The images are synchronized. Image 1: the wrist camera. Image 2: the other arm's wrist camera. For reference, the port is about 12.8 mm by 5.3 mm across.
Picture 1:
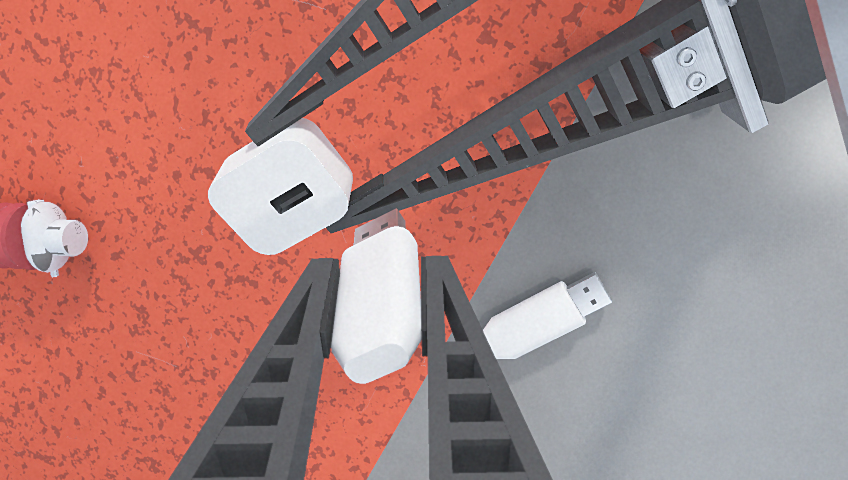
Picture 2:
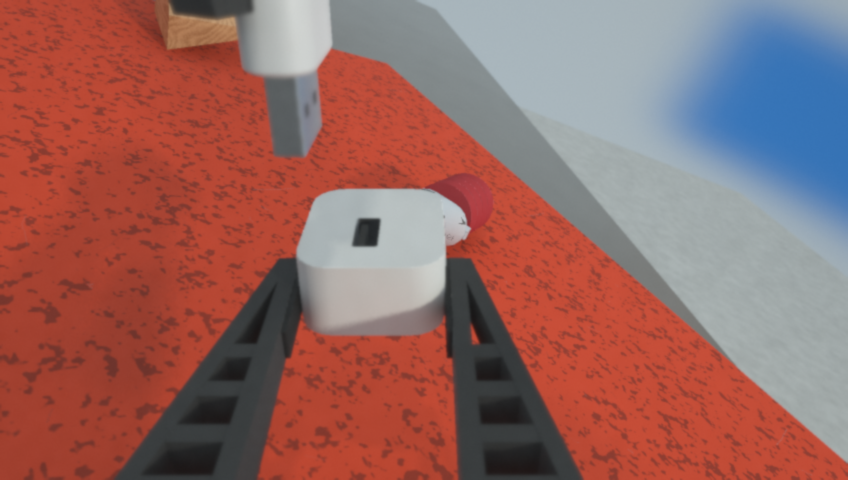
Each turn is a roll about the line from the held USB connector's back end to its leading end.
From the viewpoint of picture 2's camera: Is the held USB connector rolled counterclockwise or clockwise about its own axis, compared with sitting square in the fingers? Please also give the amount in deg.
Counterclockwise, 27 deg
